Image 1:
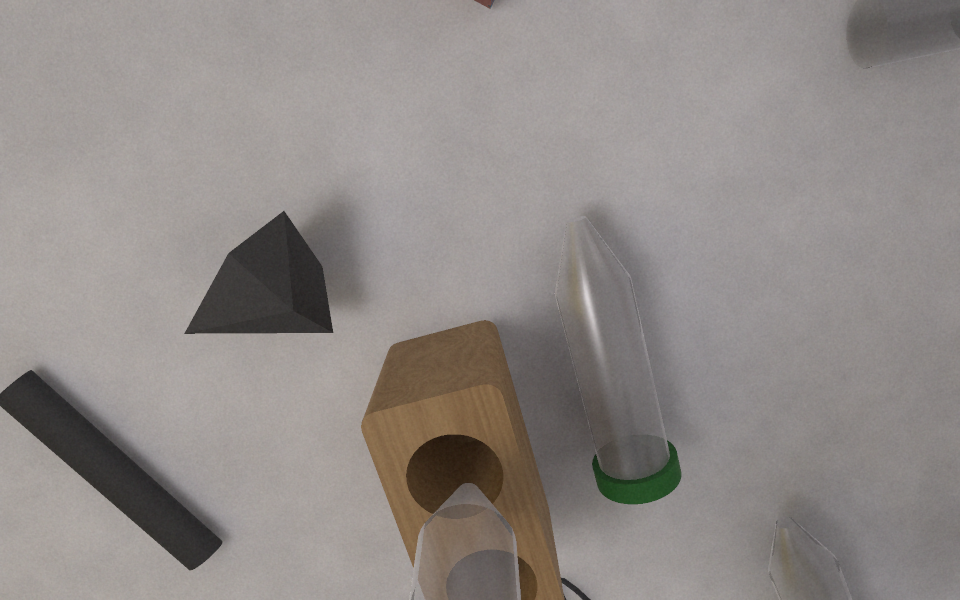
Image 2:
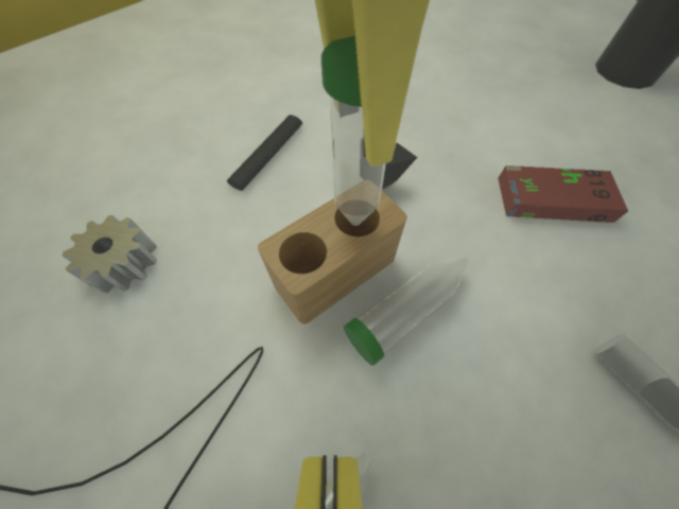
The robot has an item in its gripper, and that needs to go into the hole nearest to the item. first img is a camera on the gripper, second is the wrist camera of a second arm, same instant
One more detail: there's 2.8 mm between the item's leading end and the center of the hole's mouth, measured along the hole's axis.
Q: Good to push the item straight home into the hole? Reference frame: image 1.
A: Not yet. Move the item 4 mm left and 2 mm closer to the camera. Then slide it straight in.
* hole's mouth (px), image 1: x=454, y=477
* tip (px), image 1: x=468, y=492
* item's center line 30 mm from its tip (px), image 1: x=466, y=574
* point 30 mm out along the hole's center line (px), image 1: x=449, y=554
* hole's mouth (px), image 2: x=357, y=217
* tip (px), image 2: x=355, y=221
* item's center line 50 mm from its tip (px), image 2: x=359, y=153
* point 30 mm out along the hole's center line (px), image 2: x=359, y=181
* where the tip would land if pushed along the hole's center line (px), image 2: x=355, y=224
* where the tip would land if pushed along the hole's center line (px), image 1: x=468, y=485
